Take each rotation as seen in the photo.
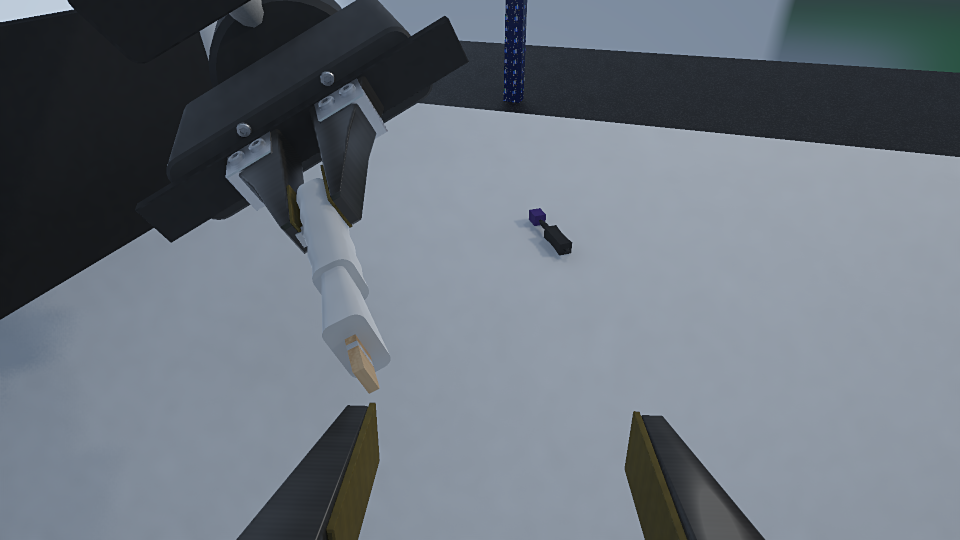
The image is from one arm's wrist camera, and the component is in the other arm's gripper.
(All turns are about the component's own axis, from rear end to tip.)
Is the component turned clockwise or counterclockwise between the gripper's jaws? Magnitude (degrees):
Clockwise, 7°
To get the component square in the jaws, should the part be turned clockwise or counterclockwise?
Counterclockwise
